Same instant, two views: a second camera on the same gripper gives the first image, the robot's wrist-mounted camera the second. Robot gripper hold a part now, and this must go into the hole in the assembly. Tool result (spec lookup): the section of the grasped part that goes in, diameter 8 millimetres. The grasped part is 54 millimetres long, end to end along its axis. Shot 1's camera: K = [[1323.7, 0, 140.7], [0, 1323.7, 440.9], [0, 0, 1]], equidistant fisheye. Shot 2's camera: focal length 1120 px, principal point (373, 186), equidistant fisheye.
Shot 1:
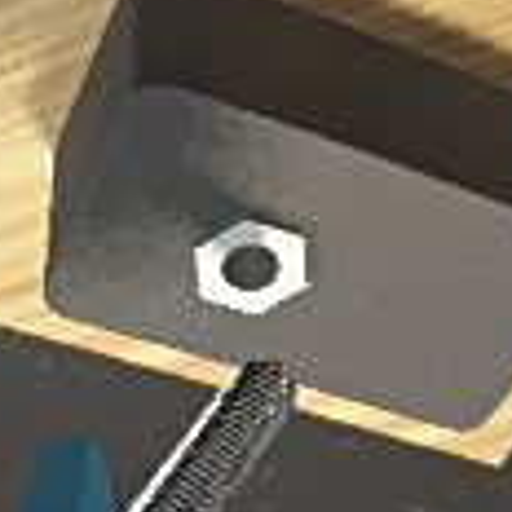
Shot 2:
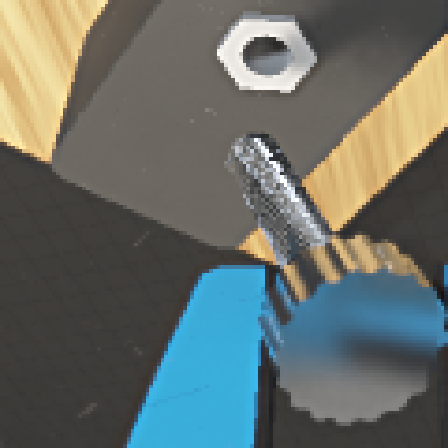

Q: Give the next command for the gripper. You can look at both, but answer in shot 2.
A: Tilt the part's back end 14° left and 24° away from the camera, pivoting on its tip. Move the part 0.7 mm towards the camera. Then push it straight in.

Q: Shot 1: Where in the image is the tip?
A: (269, 384)

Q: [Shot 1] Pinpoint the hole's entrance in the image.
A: (251, 268)

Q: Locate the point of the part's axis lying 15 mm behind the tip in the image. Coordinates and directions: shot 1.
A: (224, 447)

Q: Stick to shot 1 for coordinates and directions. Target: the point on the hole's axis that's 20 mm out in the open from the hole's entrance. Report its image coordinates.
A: (262, 370)

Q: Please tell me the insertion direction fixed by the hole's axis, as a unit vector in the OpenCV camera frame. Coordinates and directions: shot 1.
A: [-0.01, -0.72, 0.69]

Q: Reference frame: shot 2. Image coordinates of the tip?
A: (254, 156)

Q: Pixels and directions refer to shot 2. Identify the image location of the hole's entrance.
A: (266, 56)

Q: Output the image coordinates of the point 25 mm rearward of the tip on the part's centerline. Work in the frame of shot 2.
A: (295, 229)

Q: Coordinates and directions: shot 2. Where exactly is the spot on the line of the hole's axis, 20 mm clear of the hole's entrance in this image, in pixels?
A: (258, 143)

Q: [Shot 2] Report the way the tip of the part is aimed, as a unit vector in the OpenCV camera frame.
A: [-0.30, -0.39, 0.87]

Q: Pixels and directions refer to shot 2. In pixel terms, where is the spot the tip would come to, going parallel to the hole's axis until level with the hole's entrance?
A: (263, 59)

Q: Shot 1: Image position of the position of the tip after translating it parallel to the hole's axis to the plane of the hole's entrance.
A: (256, 270)

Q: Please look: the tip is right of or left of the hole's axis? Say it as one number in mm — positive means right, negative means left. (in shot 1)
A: 0.7
